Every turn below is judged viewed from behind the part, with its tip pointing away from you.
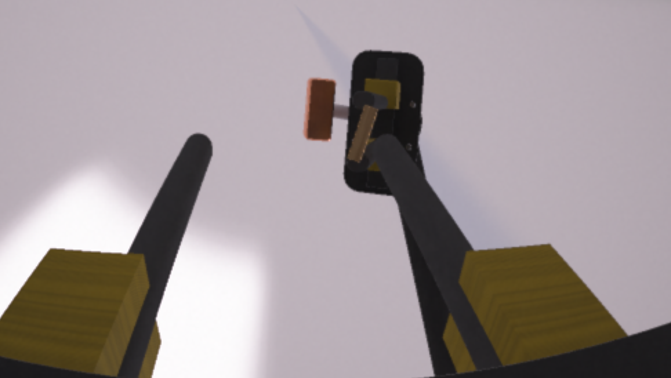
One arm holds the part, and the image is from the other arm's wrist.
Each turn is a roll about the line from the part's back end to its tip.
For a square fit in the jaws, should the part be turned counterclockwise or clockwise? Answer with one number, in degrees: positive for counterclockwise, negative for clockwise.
-13
